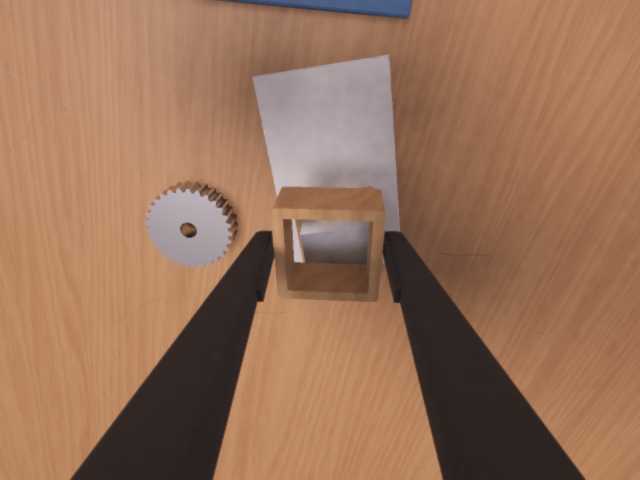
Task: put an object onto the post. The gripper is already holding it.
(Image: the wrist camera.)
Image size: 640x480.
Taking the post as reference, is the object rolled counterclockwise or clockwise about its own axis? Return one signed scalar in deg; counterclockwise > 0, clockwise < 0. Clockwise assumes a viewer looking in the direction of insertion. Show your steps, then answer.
Across its leading end, its midline runs from (283, 230) to (378, 233)
Matched to the post, that would run from (284, 236) to (378, 227)
So it's rolled about 8° clockwise
Answer: -8
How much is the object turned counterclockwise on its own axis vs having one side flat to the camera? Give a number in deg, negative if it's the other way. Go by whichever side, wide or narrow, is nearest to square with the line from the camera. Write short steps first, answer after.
Across its leading end, its midline runs from (283, 230) to (378, 233)
Square to the camera, that would run from (283, 226) to (378, 236)
So it's rolled about 5° counterclockwise
Answer: 5
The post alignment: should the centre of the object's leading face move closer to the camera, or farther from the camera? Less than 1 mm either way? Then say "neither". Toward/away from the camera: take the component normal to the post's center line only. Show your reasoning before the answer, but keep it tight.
Leading end at (330, 231), post at (340, 262)
Gap along the axis ≈ 2.1 mm
Pushed straight on, it lands at (330, 229)
Its miss has a component of 33.4 px closer to the camera
Scale that way ≈ 2.67 px/mm
Offset = 33.4 / 2.67 = 12.5 mm
Answer: Farther
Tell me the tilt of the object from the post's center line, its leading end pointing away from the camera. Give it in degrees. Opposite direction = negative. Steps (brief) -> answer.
Leading end at (330, 231)
10 mm back along its center line: (328, 247)
If it were straight, that would be at (330, 245)
The difference has a component of 2.5 px farther from the camera
At about 2.98 px/mm, that's 2.5 / 2.98 = 0.8 mm
Its tail end leans asin(0.8 / 10) = 5° that way, so its leading end points closer to the camera
Answer: -5
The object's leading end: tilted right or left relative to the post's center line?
Right
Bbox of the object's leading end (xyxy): [280, 185, 382, 272]
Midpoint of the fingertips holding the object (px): (328, 235)
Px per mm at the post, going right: 2.9
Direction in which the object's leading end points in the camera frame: [0.07, -0.51, 0.86]
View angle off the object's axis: 29°
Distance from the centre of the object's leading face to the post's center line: 12.9 mm
